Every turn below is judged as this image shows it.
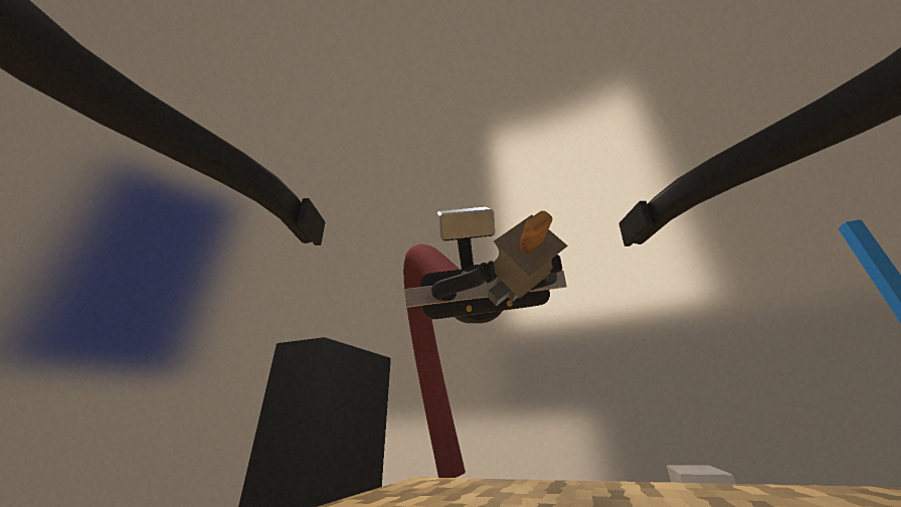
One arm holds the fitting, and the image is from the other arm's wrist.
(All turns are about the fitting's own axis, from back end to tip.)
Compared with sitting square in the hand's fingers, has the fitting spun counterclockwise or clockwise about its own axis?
Counterclockwise
